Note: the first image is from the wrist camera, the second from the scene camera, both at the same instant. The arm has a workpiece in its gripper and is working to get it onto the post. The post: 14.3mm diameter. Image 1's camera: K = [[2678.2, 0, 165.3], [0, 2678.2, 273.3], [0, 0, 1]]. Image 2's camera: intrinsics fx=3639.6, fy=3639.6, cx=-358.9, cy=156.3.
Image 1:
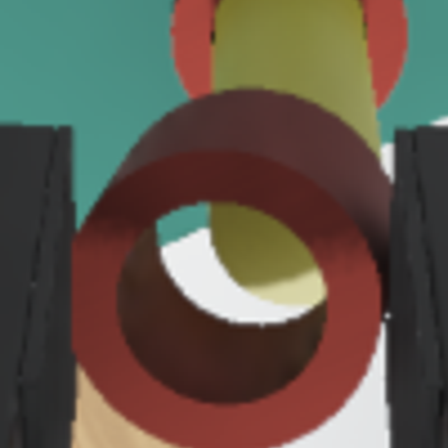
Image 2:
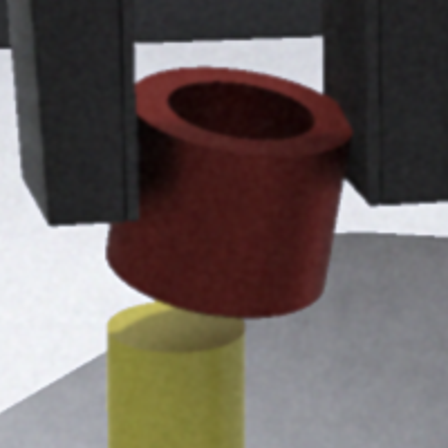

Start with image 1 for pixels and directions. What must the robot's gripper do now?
Swing the workpiece's rear end 7.5° right and 5.1° to the far side, pivoting on its leading end. Move the workpiece 3.5 mm right and 2.2 mm to the far side. Then push it straight on.
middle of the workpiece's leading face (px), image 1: x=254, y=231
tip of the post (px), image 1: x=299, y=223
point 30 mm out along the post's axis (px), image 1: x=308, y=386
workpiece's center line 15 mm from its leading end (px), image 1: x=226, y=292
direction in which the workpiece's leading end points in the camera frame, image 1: [0.16, -0.30, 0.94]
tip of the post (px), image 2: x=175, y=326
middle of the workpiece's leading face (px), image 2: x=214, y=270
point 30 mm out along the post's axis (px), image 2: x=174, y=49
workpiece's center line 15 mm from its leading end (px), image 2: x=236, y=136
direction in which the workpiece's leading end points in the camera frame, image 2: [-0.09, 0.91, 0.40]
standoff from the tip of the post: 6.7 mm
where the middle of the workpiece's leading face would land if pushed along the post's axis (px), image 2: x=214, y=331
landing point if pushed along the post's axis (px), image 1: x=253, y=199
